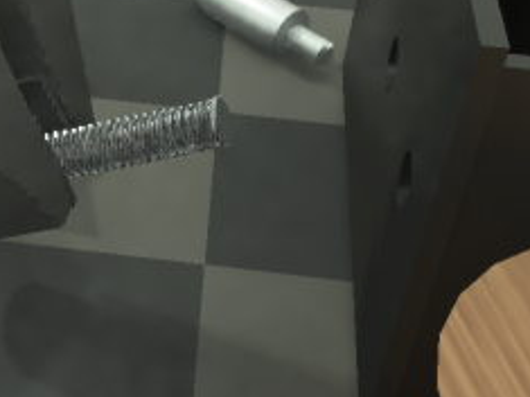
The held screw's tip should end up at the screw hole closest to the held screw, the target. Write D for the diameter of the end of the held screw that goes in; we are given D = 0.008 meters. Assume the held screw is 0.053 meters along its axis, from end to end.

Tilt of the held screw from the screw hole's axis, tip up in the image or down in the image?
Up
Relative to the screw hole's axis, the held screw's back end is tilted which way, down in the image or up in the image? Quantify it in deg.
Down, 17°
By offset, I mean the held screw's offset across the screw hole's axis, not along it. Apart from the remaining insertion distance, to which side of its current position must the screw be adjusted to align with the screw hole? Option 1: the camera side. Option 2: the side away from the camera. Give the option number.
1
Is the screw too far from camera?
Yes
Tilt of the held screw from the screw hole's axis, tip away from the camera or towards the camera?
Towards
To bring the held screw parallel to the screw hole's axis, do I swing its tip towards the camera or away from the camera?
Away
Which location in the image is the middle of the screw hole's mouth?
[404, 181]
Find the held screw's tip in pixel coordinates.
[224, 121]
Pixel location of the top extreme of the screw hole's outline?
[409, 149]
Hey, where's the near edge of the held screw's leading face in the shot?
[215, 122]
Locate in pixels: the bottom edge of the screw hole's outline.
[399, 213]
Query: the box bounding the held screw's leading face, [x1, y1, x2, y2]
[214, 95, 233, 146]
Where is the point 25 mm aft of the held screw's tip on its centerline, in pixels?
[77, 152]
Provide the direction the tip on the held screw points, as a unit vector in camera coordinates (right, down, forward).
[0.88, -0.14, -0.46]
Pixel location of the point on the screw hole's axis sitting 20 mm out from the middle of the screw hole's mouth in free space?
[263, 165]
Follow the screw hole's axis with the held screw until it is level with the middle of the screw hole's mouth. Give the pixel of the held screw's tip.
[400, 140]
